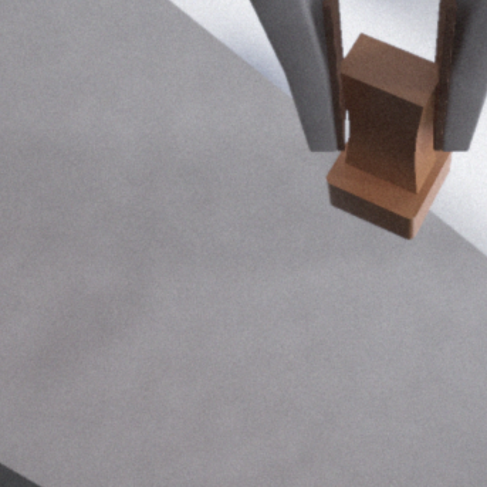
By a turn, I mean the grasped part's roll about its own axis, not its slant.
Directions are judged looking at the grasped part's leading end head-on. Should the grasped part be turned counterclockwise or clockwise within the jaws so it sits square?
clockwise
